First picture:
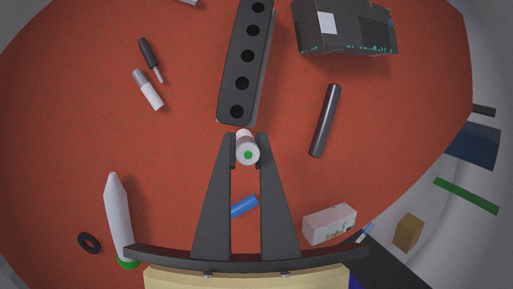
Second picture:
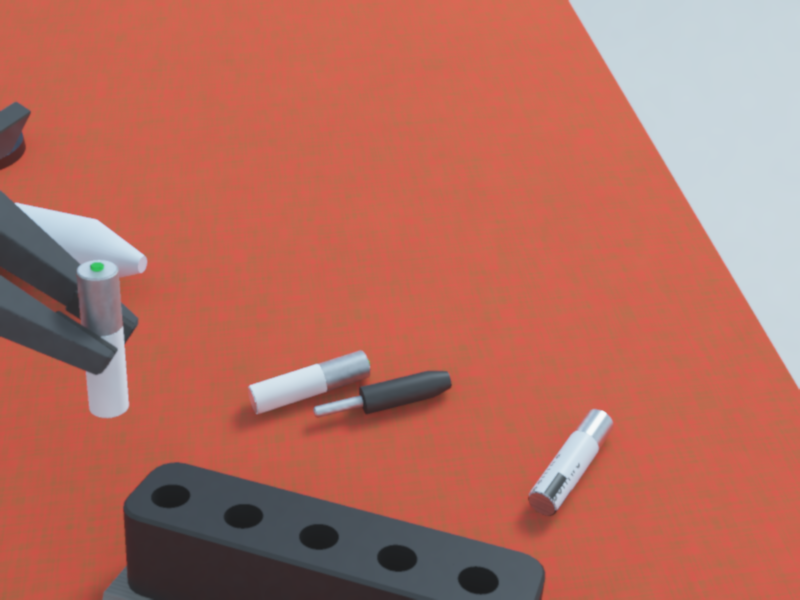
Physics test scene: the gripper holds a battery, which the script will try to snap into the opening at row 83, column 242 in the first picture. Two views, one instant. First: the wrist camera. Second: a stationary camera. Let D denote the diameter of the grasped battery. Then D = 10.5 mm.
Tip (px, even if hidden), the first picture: [243, 136]
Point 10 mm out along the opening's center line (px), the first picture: [241, 81]
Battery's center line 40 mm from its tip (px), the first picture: [247, 152]
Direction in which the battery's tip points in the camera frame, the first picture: [-0.11, -0.21, 0.97]
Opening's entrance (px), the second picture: [243, 516]
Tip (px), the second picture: [109, 407]
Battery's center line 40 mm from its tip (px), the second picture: [98, 282]
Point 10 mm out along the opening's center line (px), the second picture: [243, 488]
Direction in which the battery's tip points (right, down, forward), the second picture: [-0.07, 0.86, 0.51]
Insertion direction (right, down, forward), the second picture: [-0.07, 0.88, 0.46]
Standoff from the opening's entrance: 32 mm
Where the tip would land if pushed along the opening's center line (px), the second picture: [115, 500]
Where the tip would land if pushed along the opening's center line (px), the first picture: [244, 129]

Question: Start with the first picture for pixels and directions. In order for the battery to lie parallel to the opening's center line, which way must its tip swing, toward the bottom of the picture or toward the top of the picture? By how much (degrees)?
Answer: Up, 0.3°

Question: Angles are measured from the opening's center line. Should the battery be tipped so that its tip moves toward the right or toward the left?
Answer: Its tip should move toward the right.

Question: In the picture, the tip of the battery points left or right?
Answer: left

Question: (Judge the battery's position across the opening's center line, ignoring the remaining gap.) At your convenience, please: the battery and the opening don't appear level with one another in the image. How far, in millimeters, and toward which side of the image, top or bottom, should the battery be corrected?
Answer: Toward the top, 38 mm

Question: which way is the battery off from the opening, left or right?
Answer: right

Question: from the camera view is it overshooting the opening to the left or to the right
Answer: to the right
